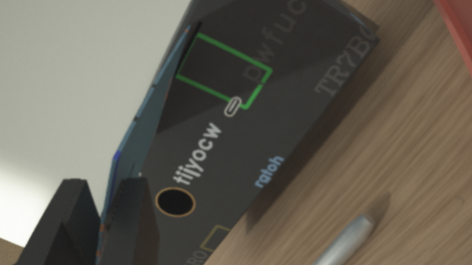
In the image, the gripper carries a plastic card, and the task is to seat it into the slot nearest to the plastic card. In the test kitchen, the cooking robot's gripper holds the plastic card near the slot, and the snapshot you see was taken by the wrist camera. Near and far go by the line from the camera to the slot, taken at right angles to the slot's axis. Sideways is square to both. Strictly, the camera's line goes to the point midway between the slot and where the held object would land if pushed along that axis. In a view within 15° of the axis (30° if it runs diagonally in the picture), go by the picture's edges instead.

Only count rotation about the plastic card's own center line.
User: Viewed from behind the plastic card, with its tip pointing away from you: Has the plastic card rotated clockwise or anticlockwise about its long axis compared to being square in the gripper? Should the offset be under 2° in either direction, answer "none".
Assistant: clockwise
